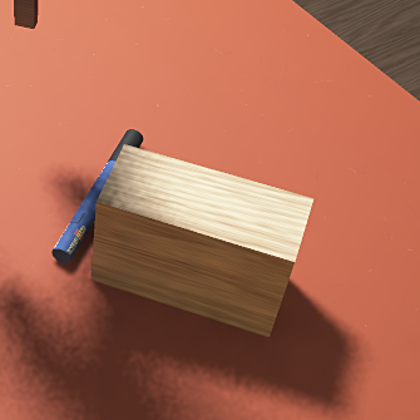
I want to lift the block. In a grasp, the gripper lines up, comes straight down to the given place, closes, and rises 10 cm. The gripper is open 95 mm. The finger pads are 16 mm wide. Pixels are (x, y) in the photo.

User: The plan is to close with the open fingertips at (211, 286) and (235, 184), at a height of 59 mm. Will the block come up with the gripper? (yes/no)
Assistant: yes
